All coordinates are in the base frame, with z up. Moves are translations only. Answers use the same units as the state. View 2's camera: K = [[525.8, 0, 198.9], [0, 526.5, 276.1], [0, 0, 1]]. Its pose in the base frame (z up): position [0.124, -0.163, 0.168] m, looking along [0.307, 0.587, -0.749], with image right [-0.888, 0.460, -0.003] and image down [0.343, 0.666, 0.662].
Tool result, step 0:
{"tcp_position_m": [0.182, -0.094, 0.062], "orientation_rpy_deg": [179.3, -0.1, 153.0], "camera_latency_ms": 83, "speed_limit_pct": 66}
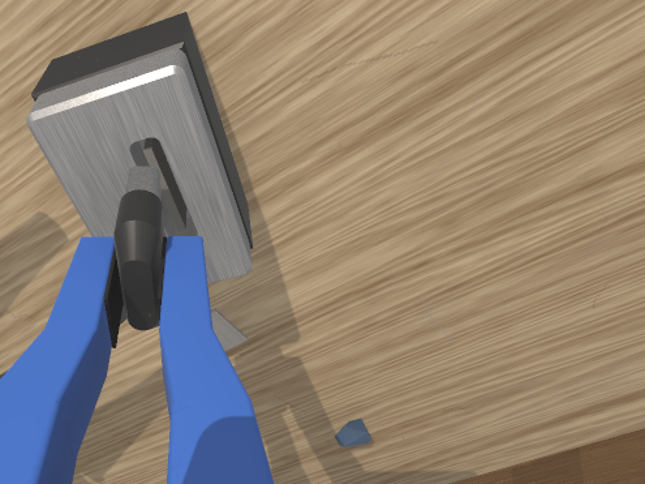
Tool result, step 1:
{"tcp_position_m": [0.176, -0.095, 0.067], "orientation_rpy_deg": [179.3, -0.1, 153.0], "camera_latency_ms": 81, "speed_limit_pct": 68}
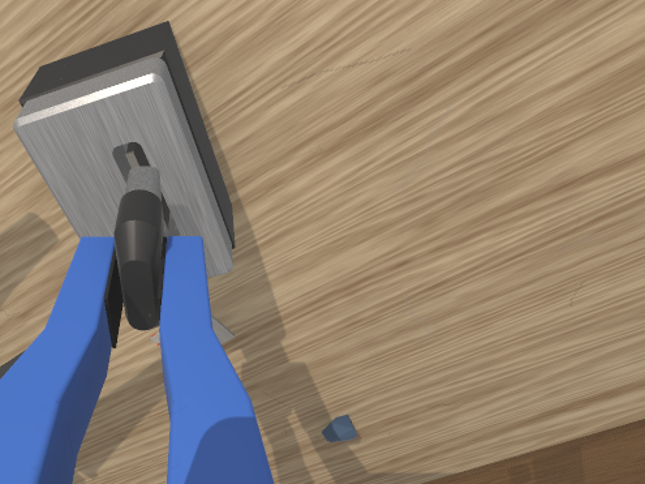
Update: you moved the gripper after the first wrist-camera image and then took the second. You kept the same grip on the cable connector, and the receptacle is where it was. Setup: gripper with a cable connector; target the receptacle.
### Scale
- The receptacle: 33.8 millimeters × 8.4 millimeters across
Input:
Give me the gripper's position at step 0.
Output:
[0.182, -0.094, 0.062]
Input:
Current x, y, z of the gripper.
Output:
[0.176, -0.095, 0.067]
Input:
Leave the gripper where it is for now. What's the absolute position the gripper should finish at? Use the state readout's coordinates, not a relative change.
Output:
[0.176, -0.095, 0.067]
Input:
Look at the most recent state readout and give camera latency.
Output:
81 ms
